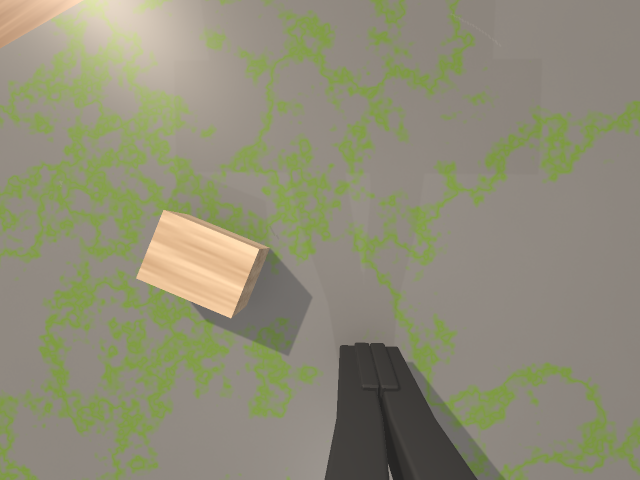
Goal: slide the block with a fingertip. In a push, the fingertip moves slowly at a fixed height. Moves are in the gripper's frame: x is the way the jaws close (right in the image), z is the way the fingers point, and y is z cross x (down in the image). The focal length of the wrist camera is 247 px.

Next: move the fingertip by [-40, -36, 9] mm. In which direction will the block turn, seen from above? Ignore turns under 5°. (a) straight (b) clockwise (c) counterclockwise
c
